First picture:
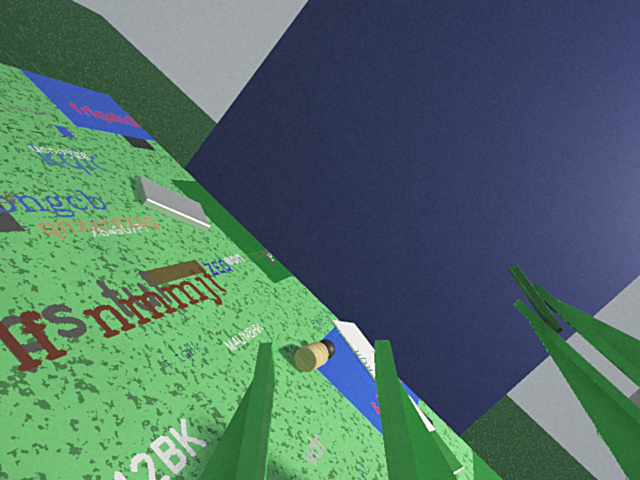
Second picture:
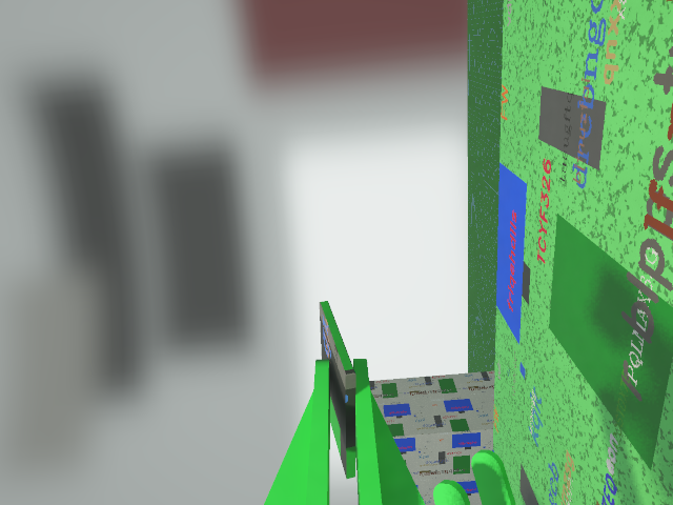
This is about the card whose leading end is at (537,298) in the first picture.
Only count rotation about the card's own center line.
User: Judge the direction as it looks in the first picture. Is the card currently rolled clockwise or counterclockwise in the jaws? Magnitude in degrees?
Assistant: Clockwise, 13°

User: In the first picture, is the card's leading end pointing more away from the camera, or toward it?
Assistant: Toward
